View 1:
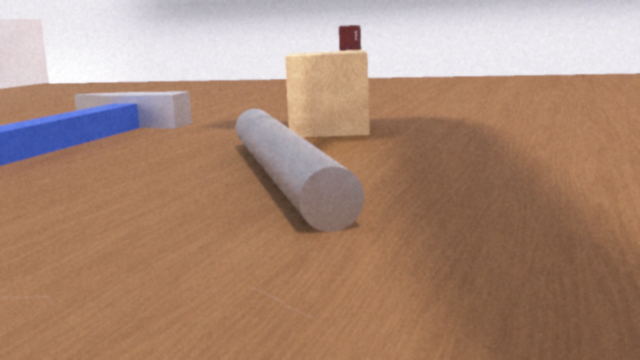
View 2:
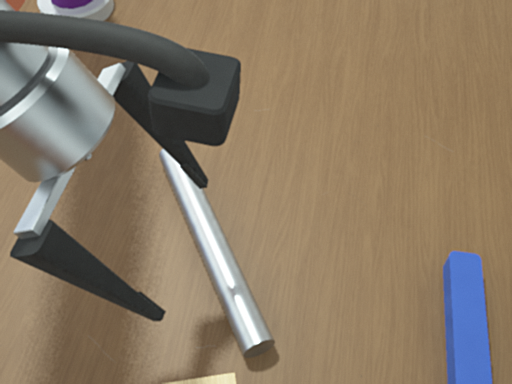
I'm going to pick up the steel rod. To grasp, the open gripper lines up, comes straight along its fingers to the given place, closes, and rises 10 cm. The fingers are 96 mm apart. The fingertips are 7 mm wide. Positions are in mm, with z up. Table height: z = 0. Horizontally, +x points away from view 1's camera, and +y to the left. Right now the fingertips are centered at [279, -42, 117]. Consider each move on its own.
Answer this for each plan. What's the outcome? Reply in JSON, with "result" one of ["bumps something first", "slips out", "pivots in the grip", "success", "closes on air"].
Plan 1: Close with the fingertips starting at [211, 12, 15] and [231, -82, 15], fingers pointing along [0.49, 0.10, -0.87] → {"result": "success"}
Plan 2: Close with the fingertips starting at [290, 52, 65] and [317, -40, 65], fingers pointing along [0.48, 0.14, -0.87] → {"result": "closes on air"}
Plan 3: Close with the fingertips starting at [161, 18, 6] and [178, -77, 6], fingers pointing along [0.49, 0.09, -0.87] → {"result": "pivots in the grip"}
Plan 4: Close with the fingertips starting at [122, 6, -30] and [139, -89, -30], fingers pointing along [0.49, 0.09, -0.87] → {"result": "bumps something first"}
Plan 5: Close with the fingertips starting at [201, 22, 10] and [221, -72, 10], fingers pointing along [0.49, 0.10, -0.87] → {"result": "success"}
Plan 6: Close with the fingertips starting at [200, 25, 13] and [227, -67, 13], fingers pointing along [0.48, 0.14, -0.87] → {"result": "success"}
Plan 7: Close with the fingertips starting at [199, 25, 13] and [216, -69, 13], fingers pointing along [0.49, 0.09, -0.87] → {"result": "success"}
